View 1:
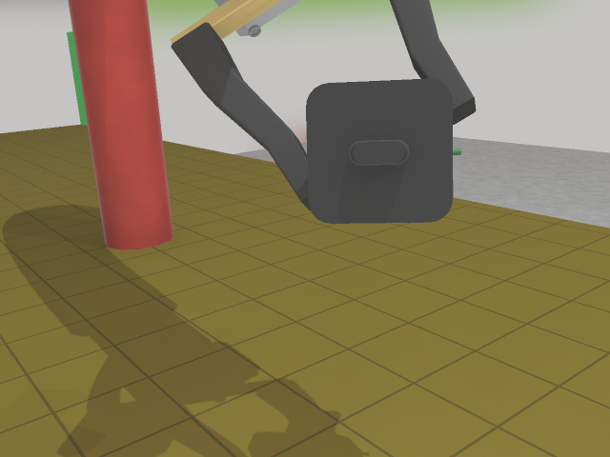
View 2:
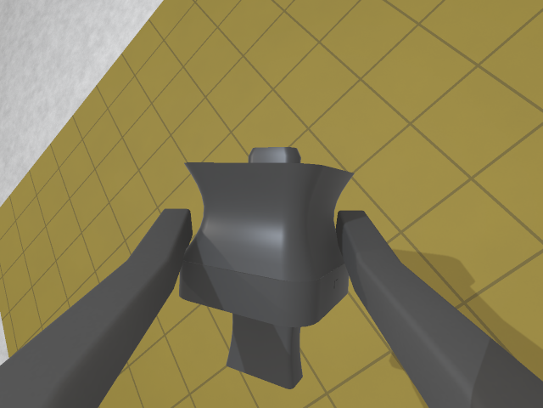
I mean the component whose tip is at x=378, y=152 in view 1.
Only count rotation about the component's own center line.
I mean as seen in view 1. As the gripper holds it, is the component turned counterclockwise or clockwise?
Clockwise
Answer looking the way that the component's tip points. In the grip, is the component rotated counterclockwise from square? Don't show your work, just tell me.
Yes
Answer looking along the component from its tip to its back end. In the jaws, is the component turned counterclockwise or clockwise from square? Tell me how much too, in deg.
30° clockwise
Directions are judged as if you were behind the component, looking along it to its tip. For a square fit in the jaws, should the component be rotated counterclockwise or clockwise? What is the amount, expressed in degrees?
30° clockwise
